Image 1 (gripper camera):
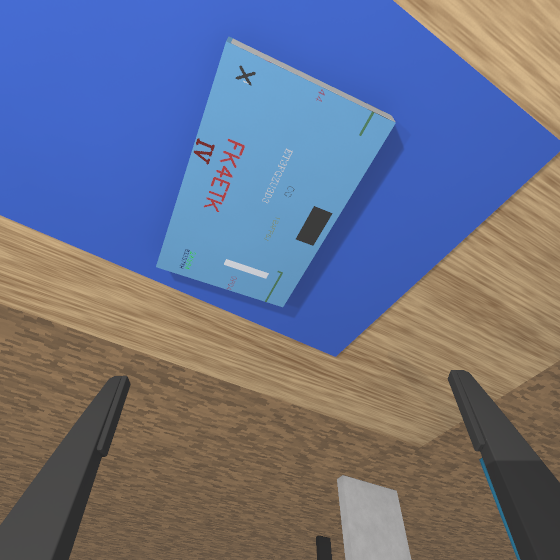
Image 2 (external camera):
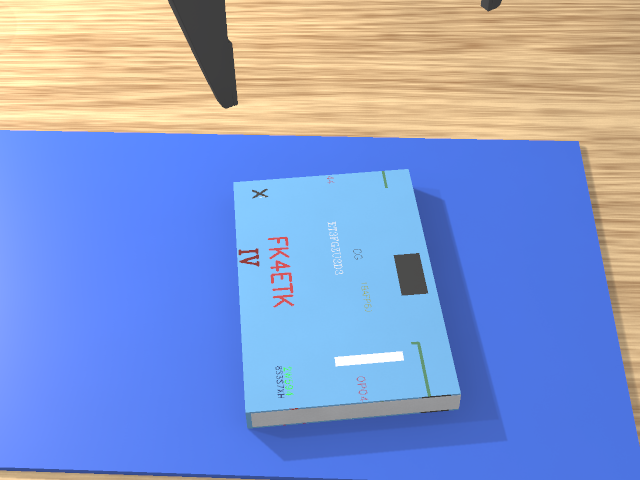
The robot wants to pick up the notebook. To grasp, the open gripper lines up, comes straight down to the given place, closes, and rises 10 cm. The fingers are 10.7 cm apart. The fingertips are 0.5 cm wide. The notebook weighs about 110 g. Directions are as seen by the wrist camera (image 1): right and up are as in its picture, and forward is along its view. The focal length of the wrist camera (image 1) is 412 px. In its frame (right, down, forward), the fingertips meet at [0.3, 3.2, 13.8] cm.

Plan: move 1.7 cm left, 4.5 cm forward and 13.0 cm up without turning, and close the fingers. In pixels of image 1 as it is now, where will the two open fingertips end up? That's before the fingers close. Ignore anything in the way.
[128, 64] and [369, 57]

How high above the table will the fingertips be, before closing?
1.0 cm

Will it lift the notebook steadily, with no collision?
No.

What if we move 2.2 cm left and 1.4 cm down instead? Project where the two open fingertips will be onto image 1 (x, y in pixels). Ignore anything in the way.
[64, 421] and [382, 416]
